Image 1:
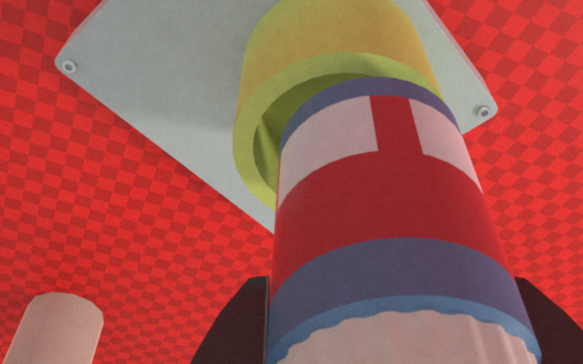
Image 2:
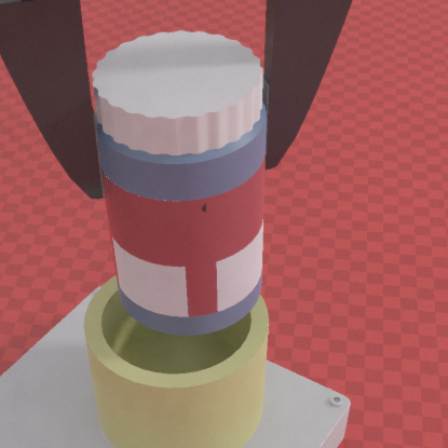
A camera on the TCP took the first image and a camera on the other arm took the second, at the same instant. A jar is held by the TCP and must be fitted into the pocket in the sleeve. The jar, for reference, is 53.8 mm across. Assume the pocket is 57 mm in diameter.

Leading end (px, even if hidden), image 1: [368, 151]
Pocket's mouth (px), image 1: [341, 150]
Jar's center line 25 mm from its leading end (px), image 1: [376, 208]
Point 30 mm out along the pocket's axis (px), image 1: [348, 217]
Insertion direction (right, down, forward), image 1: [0.00, -0.66, 0.75]
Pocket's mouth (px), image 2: [176, 318]
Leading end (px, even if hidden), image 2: [190, 288]
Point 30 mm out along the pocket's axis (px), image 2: [173, 257]
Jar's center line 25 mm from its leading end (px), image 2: [186, 236]
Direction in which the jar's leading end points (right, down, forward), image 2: [0.03, 0.65, 0.76]
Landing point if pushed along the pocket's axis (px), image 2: [190, 303]
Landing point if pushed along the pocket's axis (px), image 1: [365, 135]

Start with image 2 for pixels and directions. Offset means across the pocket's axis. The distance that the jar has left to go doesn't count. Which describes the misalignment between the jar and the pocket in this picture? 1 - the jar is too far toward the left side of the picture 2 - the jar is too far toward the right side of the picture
2

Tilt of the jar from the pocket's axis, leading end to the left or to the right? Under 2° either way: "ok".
ok

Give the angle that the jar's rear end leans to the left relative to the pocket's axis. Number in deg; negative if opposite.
+1

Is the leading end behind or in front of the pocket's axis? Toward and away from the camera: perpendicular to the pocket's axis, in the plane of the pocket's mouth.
Behind

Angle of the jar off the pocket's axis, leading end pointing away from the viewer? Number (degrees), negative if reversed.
0
